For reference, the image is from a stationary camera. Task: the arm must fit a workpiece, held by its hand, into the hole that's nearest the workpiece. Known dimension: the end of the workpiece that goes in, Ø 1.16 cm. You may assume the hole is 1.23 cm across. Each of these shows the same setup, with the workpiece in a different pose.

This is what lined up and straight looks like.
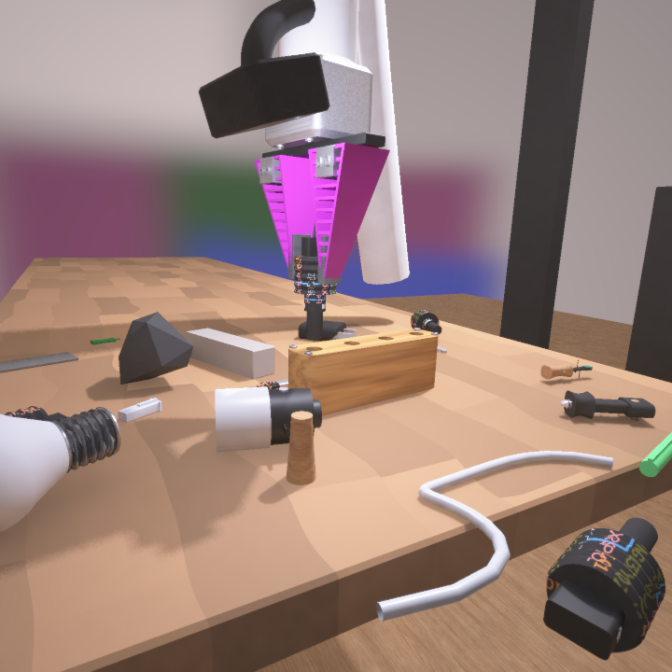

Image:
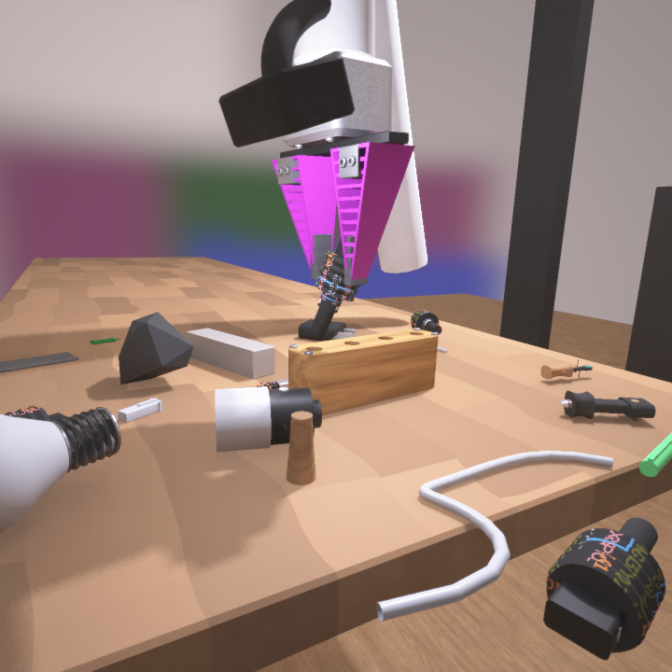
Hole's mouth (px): (314, 348)
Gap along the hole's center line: 10.5 mm

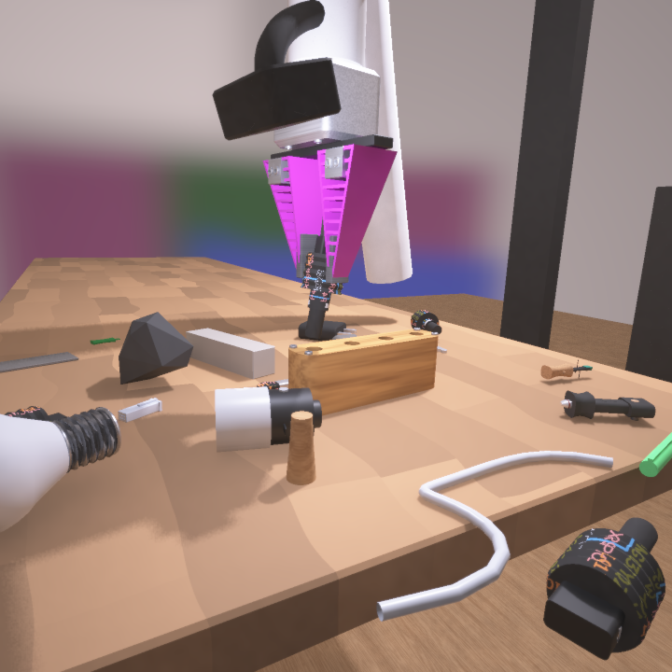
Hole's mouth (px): (314, 348)
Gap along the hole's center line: 8.2 mm

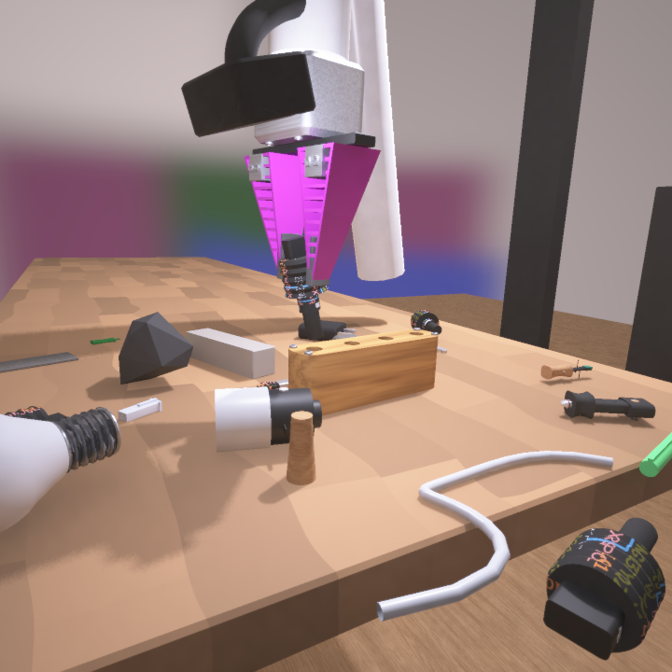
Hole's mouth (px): (314, 348)
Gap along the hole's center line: 8.8 mm

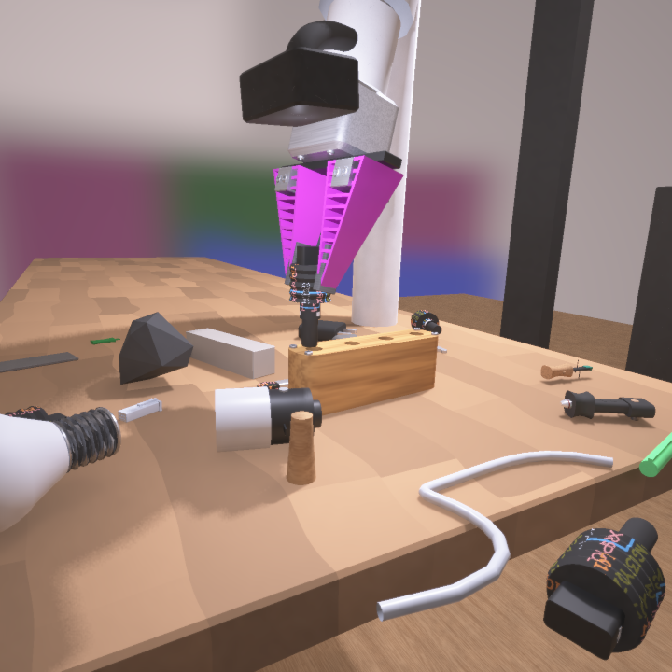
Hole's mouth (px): (314, 348)
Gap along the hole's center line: 1.4 mm

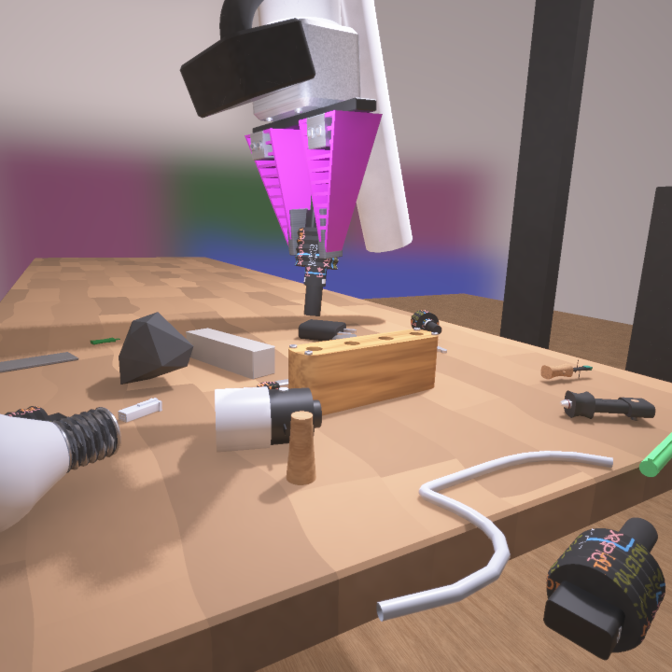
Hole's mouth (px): (314, 348)
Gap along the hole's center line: 24.9 mm
